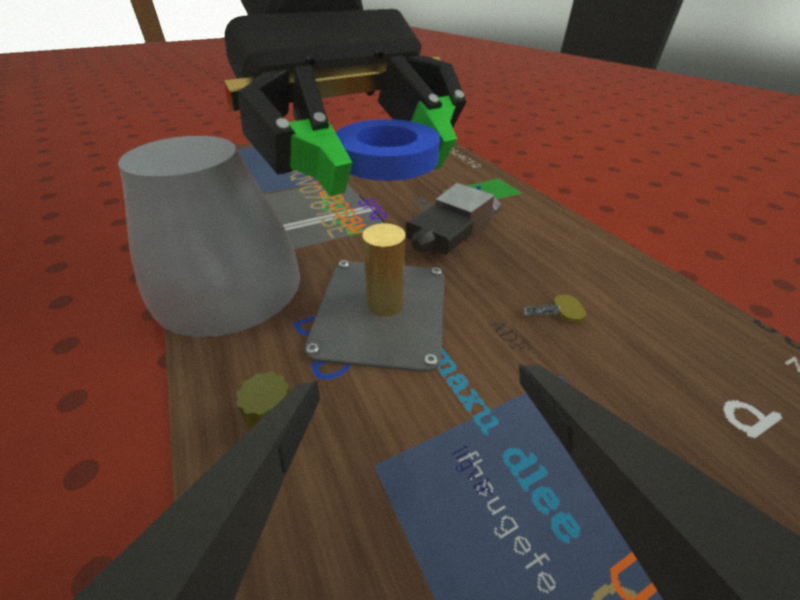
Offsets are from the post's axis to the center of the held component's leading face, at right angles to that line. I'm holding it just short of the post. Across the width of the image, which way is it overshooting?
To the right.
